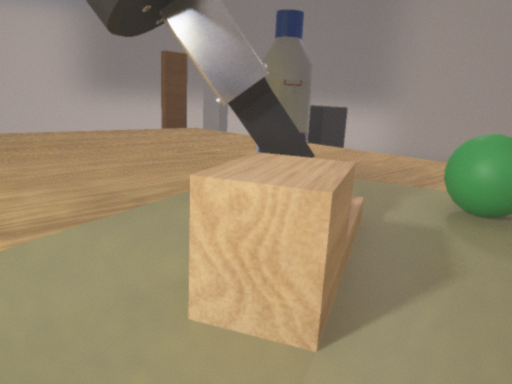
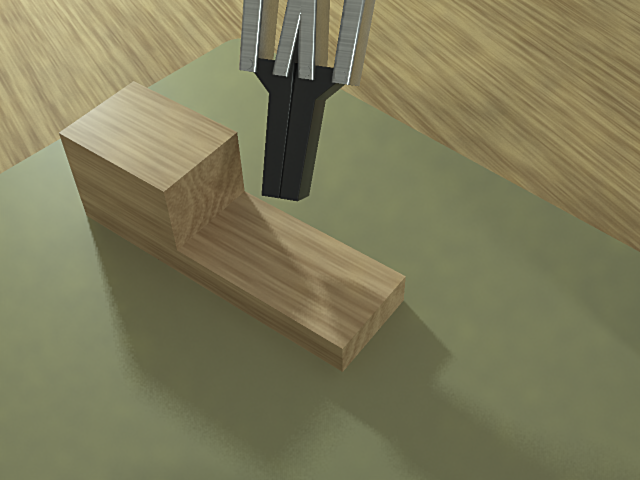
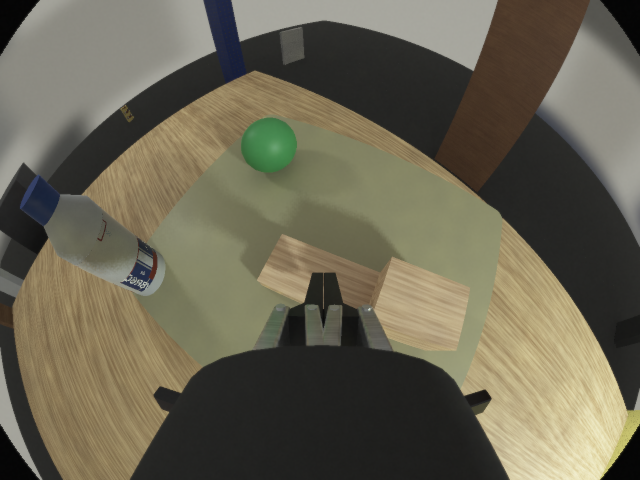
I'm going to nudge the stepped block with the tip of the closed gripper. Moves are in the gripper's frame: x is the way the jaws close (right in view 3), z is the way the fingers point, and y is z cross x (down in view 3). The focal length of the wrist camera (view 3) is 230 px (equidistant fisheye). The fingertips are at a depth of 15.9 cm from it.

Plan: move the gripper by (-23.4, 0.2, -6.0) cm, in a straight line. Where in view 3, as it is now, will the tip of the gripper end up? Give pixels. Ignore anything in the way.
(60, 293)

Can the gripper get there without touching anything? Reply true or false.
true
